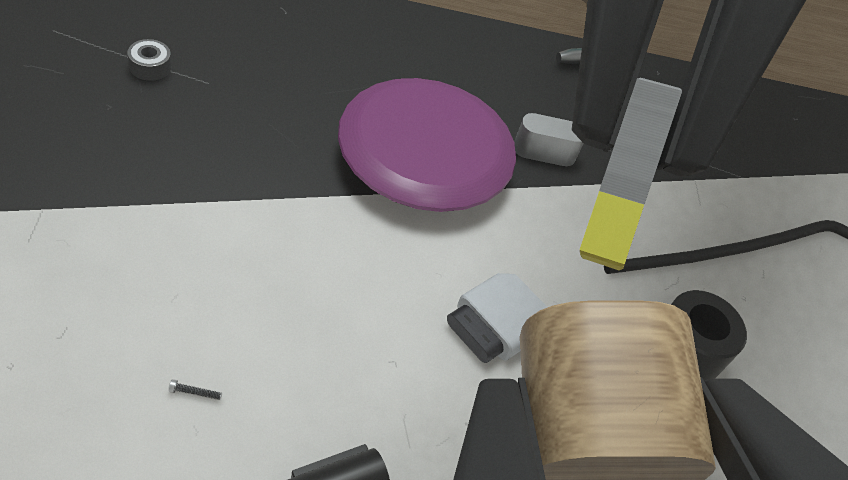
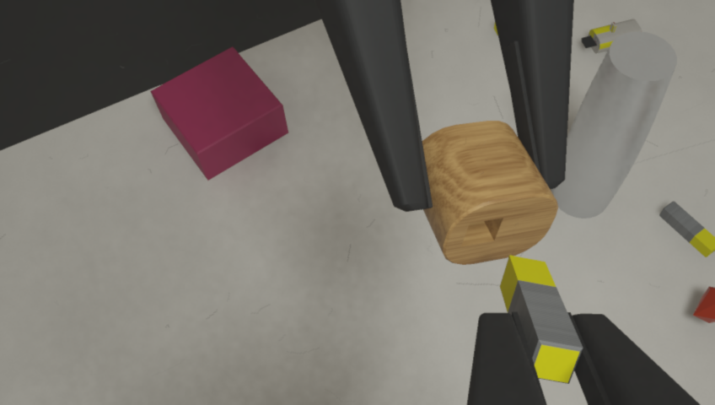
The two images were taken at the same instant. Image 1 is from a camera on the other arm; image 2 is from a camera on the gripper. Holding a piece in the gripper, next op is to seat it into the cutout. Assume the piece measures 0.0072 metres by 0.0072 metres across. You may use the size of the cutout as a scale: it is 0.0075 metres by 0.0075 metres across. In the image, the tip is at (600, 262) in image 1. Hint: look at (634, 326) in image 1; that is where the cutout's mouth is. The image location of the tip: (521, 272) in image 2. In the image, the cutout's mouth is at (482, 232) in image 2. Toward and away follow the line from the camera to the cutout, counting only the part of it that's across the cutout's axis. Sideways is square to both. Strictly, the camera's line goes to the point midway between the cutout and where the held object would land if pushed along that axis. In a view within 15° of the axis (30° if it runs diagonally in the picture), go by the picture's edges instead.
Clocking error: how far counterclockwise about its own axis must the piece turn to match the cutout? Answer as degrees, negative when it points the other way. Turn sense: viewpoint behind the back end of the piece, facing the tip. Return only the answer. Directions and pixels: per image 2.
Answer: +8
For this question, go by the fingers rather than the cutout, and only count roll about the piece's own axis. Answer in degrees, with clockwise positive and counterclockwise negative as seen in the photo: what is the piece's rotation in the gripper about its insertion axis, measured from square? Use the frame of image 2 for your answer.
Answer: +11°
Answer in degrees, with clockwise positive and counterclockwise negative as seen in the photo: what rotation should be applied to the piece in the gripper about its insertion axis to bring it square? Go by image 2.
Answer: -11°
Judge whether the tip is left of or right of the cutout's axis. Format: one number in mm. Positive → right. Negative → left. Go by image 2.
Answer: +3
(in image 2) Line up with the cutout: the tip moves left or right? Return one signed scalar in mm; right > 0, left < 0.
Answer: -3
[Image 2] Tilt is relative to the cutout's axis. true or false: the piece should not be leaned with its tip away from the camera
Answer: true
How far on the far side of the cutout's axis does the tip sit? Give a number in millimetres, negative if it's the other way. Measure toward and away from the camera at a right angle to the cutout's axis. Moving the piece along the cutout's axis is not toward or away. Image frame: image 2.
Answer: +2
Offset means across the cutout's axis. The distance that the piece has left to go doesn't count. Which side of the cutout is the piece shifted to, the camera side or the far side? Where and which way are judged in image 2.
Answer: The far side, 2 mm.
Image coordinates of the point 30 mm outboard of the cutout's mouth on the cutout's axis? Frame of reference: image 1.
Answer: (612, 162)
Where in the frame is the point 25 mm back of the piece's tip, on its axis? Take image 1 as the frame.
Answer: (650, 114)
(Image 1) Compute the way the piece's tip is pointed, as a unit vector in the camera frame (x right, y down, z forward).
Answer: [-0.33, 0.94, -0.06]
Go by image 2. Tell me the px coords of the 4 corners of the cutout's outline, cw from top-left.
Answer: (469, 223), (503, 217), (494, 240), (461, 246)
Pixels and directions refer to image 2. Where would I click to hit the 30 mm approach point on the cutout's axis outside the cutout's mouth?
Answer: (547, 360)
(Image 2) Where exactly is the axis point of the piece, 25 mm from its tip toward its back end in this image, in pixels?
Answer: (548, 347)
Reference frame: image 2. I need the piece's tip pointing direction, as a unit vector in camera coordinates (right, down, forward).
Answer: [0.04, -0.40, 0.92]
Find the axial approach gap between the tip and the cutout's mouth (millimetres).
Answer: 11 mm
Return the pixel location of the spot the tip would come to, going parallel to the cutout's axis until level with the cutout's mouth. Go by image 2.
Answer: (499, 230)
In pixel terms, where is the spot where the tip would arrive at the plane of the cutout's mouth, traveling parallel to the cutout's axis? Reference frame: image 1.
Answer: (608, 326)
